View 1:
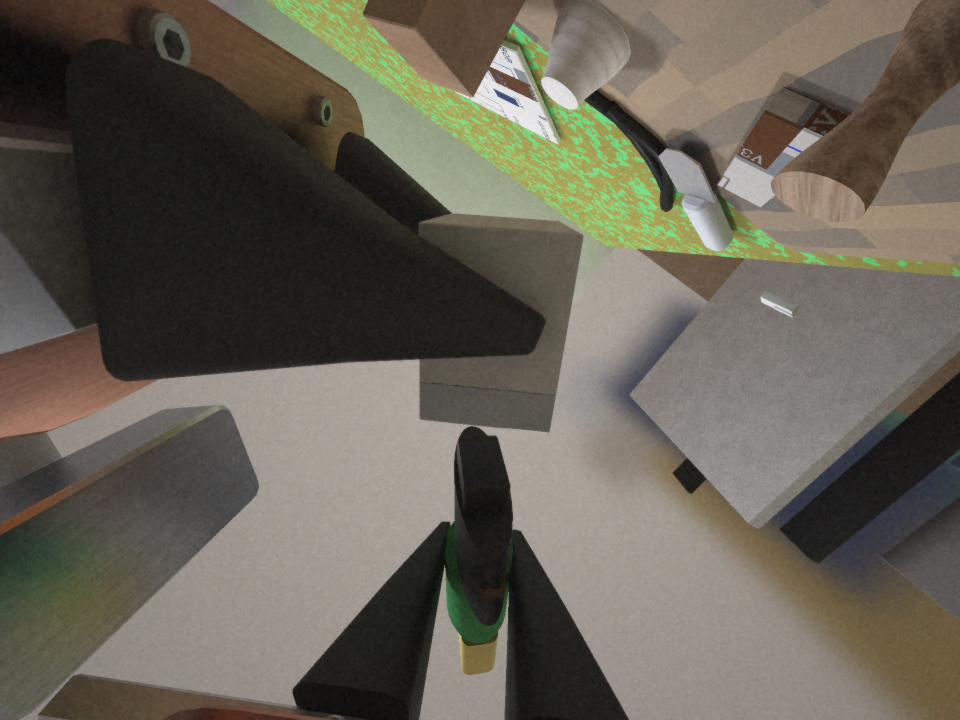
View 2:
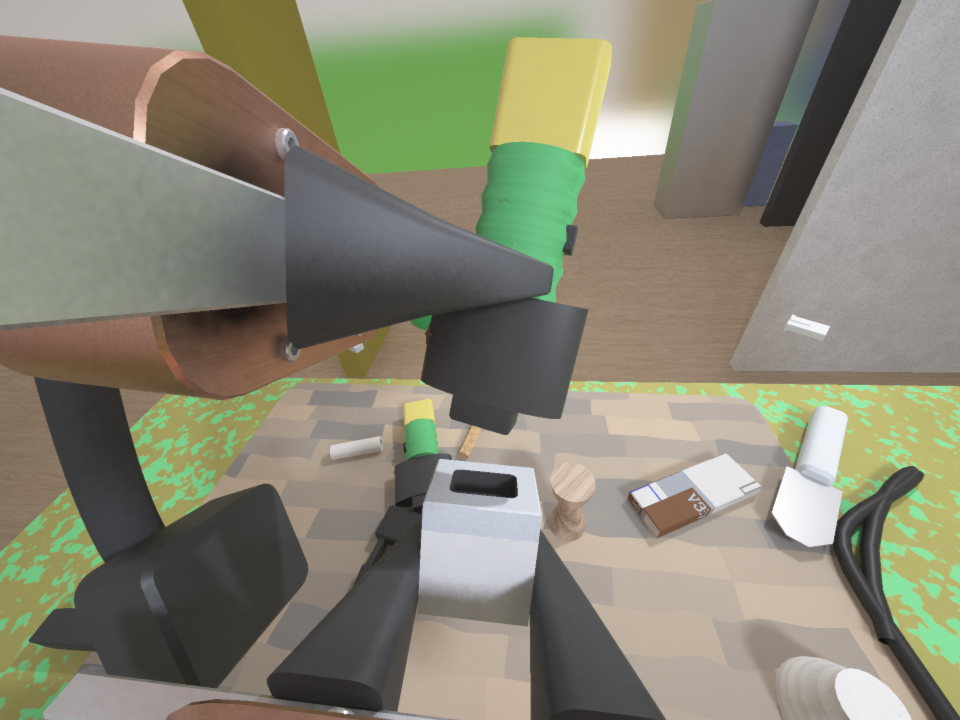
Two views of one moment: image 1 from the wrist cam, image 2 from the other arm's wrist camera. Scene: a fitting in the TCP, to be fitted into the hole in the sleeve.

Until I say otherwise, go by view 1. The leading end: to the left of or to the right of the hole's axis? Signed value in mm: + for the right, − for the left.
-0.1
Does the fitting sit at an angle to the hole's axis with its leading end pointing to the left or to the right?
Left
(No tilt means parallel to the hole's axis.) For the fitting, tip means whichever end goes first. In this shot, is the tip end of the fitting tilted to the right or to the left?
It's tilted to the left.
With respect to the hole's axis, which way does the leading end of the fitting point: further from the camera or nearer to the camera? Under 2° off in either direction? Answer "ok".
Nearer
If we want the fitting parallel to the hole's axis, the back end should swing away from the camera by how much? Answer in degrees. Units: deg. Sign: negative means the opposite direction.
-7
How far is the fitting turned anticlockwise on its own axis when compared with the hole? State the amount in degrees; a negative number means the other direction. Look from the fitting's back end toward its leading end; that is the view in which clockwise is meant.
-13
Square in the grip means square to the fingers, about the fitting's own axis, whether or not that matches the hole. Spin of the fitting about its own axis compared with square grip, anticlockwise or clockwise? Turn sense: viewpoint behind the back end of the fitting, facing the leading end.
Clockwise
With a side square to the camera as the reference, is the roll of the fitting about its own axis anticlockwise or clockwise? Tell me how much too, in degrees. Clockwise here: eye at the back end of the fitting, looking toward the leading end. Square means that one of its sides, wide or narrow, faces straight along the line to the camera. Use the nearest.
Clockwise, 10°
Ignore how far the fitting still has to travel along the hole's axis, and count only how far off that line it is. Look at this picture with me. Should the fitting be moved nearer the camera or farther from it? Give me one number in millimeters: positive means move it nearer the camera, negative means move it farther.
-1.7 mm
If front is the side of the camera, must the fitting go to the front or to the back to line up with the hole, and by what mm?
To the back, 1.7 mm.
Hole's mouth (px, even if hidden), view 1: [488, 388]
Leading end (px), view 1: [482, 460]
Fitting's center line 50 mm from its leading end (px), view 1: [476, 587]
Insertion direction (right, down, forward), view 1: [0.06, -0.91, -0.42]
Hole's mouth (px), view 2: [484, 482]
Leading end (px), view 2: [482, 421]
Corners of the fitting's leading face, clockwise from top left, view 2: [448, 418], [461, 408], [514, 424], [507, 436]
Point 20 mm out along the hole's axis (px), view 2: [490, 407]
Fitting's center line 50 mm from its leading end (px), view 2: [528, 204]
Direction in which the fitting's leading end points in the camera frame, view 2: [-0.19, 0.96, 0.19]
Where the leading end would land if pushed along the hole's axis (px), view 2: [477, 482]
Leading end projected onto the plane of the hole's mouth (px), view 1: [487, 392]
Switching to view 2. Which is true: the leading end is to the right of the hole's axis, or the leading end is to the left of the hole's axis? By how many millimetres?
Left, 1.7 mm
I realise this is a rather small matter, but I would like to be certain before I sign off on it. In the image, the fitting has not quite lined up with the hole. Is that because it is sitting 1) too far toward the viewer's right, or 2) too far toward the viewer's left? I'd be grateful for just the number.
2
